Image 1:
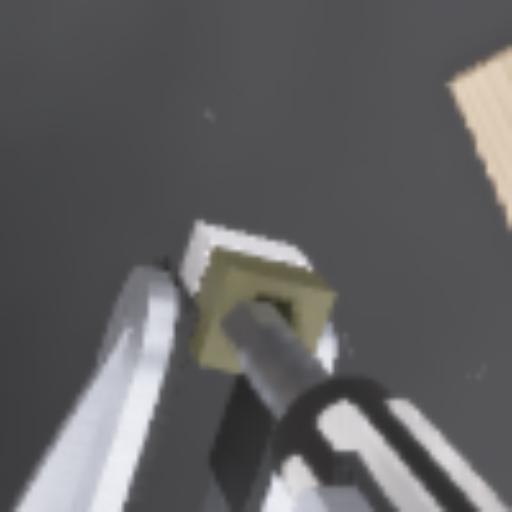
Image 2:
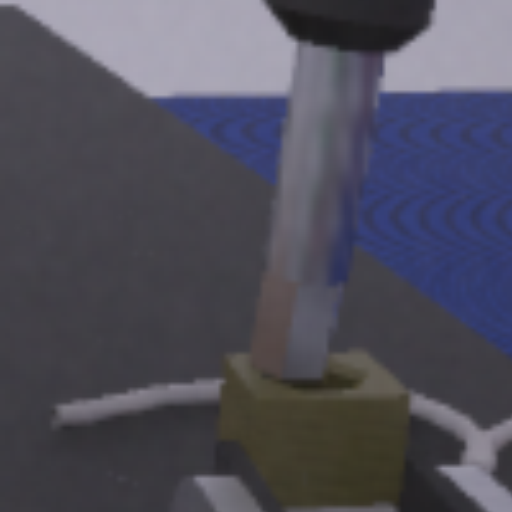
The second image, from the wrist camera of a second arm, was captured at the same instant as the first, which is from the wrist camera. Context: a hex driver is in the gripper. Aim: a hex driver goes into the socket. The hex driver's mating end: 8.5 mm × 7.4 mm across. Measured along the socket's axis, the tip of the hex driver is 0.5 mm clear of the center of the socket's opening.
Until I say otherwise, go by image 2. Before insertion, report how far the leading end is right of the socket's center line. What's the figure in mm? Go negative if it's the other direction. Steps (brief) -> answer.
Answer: Leading end at (286, 370), socket at (315, 374)
Gap along the axis ≈ 0.5 mm
Pushed straight in, it lands at (286, 375)
Its miss has a component of 28.5 px left
Scale that way ≈ 10.12 px/mm
Offset = 28.5 / 10.12 = 2.8 mm
Answer: -2.8
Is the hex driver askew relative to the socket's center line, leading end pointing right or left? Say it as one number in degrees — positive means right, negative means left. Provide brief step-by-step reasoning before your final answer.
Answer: Leading end at (286, 370)
30 mm back along its center line: (338, 66)
If it were straight, that would be at (306, 63)
The difference has a component of 32.7 px right
At about 10.57 px/mm, that's 32.7 / 10.57 = 3.1 mm
Its back end leans asin(3.1 / 30) = 6° that way, so its leading end points left
Answer: -6
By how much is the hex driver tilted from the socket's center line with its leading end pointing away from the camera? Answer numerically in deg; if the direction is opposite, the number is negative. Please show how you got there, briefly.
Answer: If it were straight, the hex driver would be seen about 72° from end-on
It's seen about 72° from end-on
Its back end leans 72 - 72 = 0°
Answer: 0
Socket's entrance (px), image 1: (267, 329)
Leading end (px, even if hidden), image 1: (247, 325)
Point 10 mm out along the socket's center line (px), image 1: (285, 354)
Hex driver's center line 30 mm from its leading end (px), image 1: (323, 421)
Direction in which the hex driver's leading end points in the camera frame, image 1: [-0.14, -0.26, 0.96]
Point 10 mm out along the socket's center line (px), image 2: (323, 275)
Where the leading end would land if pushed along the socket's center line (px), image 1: (247, 324)
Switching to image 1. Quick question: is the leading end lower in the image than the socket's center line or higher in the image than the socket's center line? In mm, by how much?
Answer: Higher, 0.8 mm
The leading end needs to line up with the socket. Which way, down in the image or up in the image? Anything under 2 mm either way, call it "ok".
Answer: ok
